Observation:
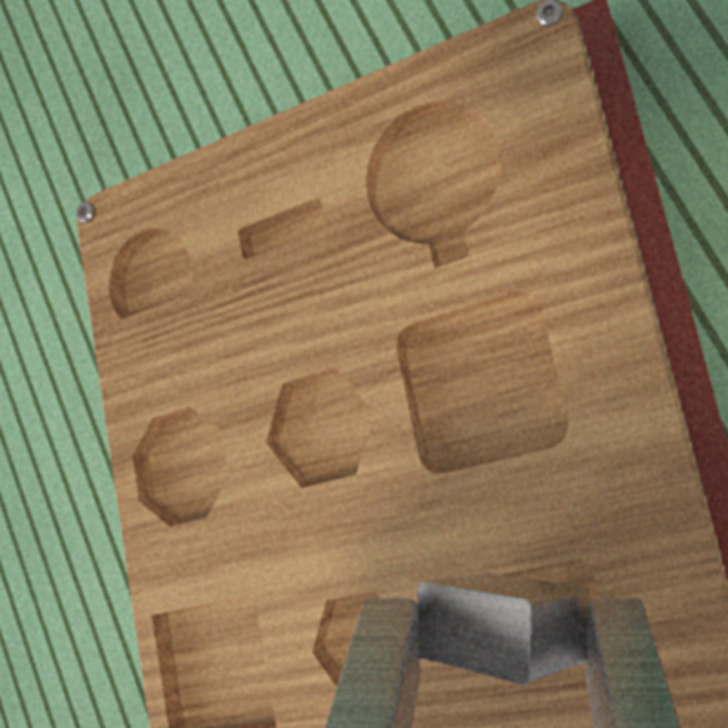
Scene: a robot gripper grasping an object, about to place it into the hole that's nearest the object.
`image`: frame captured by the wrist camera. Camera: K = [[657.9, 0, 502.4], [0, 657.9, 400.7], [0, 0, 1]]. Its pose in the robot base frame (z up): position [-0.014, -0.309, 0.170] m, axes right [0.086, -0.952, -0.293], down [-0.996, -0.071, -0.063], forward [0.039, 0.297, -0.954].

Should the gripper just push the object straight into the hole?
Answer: Not yet. Swing the object's rear end 20 degrees to the right and 4 degrees toward the bottom of the picture, pivoting on its leading end. Turn it 14 degrees anticlockwise, as seen from its rear end. Shift the object 3.1 mm to the left and 2.6 mm toward the bottom of the picture. Then guide it straight in.
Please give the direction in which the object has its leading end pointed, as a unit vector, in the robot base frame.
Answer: [-0.04, -0.35, -0.94]
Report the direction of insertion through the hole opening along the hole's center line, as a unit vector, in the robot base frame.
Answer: [0.00, 0.00, -1.00]
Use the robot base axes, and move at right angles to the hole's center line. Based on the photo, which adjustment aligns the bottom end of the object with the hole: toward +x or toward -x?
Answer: -x
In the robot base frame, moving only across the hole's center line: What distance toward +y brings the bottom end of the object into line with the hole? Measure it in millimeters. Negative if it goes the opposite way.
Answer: 2.9
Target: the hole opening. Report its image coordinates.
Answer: (530,614)
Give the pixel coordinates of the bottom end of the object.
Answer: (533,614)
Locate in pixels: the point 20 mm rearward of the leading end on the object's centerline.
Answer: (469,630)
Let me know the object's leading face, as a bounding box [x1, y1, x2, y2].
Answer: [481, 571, 591, 663]
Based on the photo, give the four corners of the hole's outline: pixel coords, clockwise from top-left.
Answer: (454,583), (590,557), (612,649), (473,670)
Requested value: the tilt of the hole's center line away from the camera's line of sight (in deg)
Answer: 20 degrees
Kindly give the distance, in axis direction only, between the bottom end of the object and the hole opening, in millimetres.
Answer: 9.8 mm
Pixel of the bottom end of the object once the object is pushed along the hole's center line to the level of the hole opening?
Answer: (544,603)
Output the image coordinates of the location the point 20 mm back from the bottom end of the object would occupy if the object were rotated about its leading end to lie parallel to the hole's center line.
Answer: (504,643)
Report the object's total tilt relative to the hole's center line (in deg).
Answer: 20 degrees
